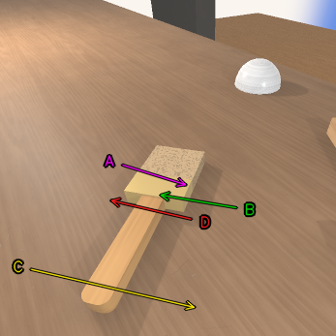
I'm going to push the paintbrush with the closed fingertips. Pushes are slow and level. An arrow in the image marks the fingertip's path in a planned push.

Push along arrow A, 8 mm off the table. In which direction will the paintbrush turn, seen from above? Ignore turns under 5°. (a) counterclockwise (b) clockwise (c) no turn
b

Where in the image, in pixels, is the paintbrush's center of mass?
(156, 196)

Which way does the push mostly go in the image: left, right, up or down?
right

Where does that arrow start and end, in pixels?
From (122, 164) to (185, 184)
